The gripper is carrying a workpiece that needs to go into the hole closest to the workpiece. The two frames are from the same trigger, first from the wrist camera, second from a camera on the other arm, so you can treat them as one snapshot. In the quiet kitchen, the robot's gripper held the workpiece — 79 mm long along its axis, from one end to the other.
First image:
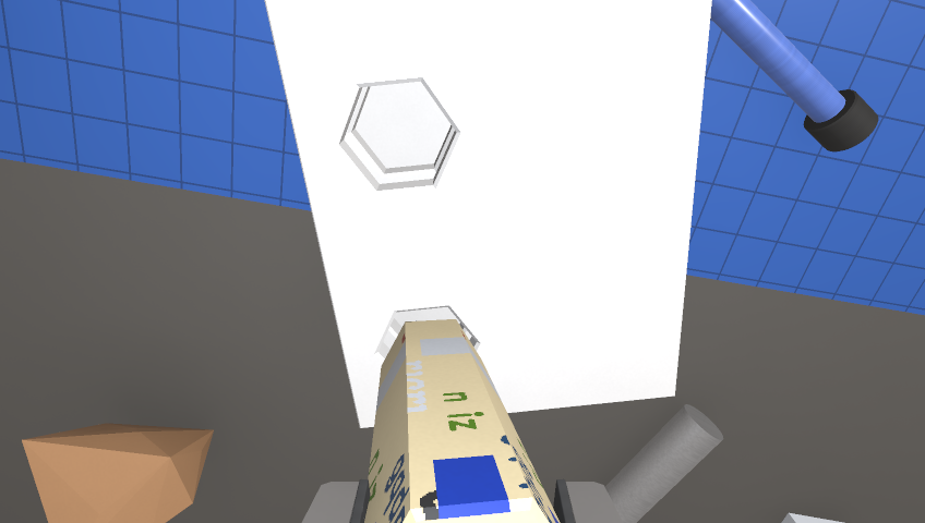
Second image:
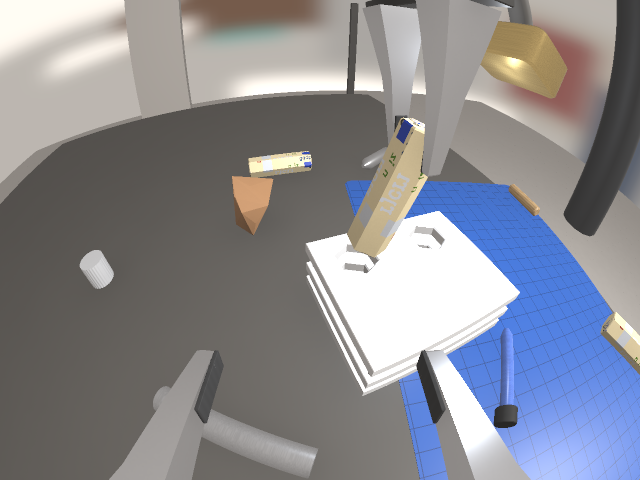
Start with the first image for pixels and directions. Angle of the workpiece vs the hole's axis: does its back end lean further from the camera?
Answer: No
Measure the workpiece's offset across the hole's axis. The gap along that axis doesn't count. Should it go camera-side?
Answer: No.
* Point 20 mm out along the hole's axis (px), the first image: (425, 392)
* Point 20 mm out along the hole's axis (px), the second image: (359, 233)
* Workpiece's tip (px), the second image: (365, 243)
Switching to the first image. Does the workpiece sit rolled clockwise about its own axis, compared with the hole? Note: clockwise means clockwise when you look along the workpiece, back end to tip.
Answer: Yes
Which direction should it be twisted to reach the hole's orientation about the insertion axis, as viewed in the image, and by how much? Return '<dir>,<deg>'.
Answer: counterclockwise,5.3
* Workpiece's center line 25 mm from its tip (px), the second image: (382, 212)
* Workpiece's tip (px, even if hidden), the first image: (431, 361)
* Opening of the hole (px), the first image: (427, 348)
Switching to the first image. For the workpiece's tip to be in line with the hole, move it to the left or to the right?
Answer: Left
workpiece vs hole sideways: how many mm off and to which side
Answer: 1.3 mm, right
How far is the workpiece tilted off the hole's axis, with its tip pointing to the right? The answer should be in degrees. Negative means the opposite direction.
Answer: -3.7
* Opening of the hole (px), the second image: (356, 257)
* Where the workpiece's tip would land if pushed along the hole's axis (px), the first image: (432, 336)
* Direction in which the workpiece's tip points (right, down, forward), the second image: [-0.29, 0.72, 0.64]
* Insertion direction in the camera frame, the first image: [-0.04, -0.40, 0.92]
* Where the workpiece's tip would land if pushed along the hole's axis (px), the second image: (363, 257)
